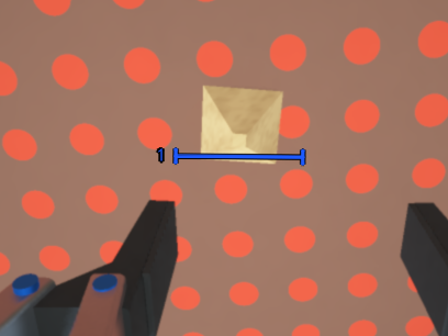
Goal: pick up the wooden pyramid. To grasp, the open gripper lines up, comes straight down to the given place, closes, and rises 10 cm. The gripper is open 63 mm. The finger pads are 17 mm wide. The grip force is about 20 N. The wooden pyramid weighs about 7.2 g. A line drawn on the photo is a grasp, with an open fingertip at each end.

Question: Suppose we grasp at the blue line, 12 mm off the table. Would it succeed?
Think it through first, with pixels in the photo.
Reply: Open fingertips: (175, 155) and (302, 157)
Way in: clear.
The fingers overlap it by 8 mm from their tips.
They meet a corner or a slope.
That's too steep for friction to hold.
Answer: No
